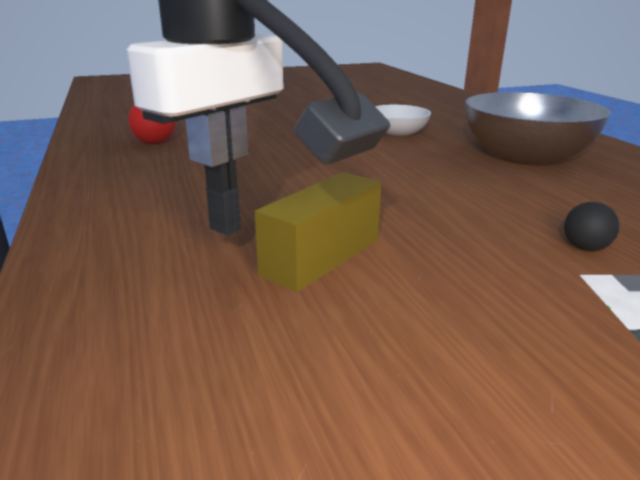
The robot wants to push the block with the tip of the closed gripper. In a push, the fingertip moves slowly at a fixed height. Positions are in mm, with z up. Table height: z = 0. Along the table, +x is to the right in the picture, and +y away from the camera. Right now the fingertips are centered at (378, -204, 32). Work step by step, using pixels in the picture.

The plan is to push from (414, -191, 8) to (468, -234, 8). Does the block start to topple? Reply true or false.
Center of mass: (322, 226)
Path: (269, 247) to (329, 271)
The push is 8 mm up, and the edge of the base is 25 mm past the center of mass.
Tipping takes table friction over about 3.1, and most tables have less.
Answer: false
